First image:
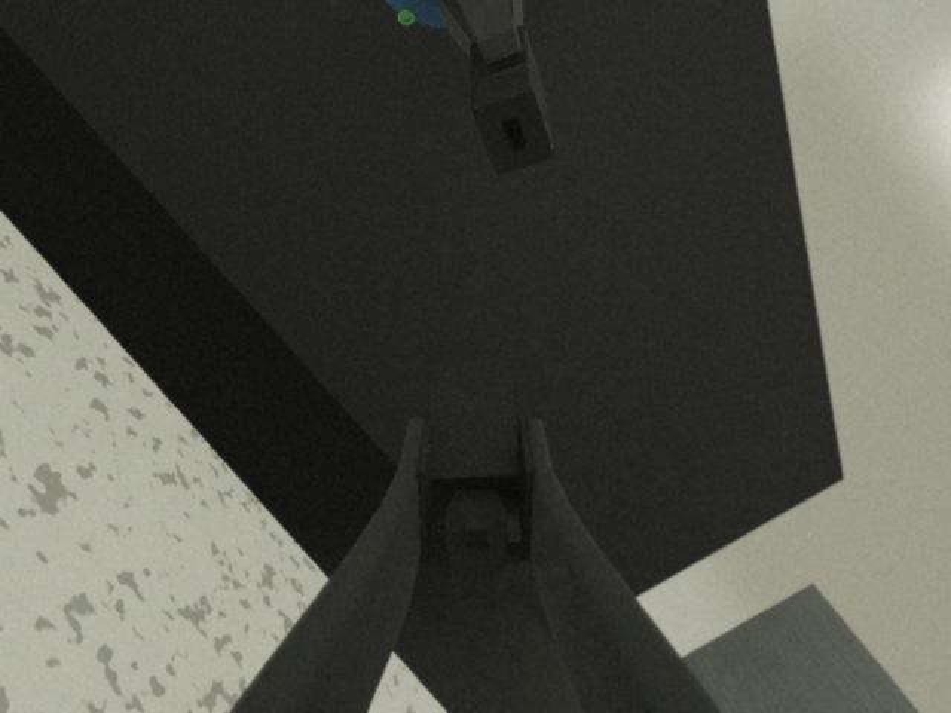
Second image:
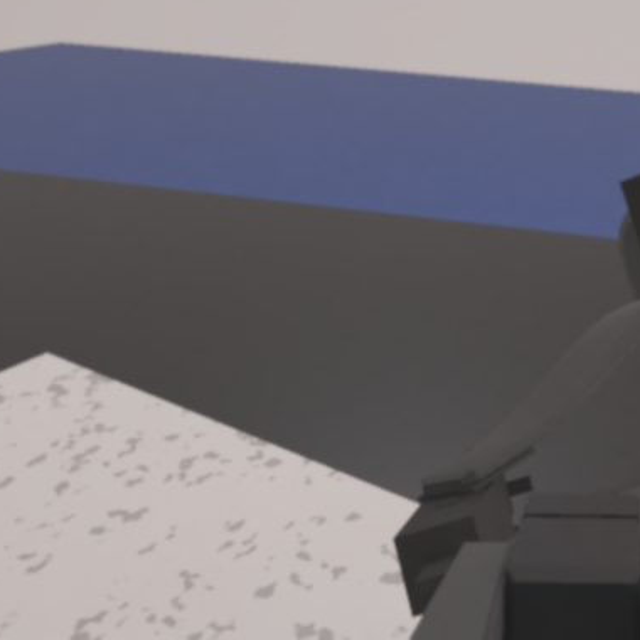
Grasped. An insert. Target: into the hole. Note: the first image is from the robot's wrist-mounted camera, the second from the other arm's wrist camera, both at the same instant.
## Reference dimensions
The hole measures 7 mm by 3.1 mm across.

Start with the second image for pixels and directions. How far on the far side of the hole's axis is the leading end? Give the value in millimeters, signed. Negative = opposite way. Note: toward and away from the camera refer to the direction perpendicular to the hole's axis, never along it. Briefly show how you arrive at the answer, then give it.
The second image: leading end at (431, 584), hole at (582, 537)
The first image: leading end at (472, 359), hole at (514, 135)
Let g be the gap along the axis, d the offset away from the second image's camera, and s the offset to the right in the second image
s ≈ -19.2 mm
In the second image it looks -9.3 mm out along the axis: 0.35 g - 0.91 d - 0.21 s = -9.3
In the first image it looks 40.0 mm out along the axis: 0.57 g + 0.41 d - 0.71 s = 40.0
Solving: g = 28.0 mm, d = 25.4 mm
Final answer: 25.4
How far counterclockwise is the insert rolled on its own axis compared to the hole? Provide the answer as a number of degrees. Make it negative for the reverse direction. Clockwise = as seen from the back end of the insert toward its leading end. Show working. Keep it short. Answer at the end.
Across its leading end, its midline runs from (430, 577) to (433, 591)
Matched to the hole, that would run from (432, 577) to (431, 591)
So it's rolled about 17° clockwise
Final answer: -17
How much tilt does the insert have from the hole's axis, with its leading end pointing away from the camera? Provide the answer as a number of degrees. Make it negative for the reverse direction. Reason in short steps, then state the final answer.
Leading end at (431, 584)
30 mm back along its center line: (473, 515)
If it were straight, that would be at (465, 518)
The difference has a component of 4.8 px closer to the camera
At about 5.09 px/mm, that's 4.8 / 5.09 = 0.9 mm
Its back end leans asin(0.9 / 30) = 2° that way, so its leading end points farther from the camera
Final answer: 2
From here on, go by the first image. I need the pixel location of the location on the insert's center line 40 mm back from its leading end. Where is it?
(477, 554)
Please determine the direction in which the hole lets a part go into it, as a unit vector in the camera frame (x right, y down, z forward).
[-0.03, -0.79, 0.61]
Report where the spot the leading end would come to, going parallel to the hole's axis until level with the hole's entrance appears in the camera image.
(469, 257)
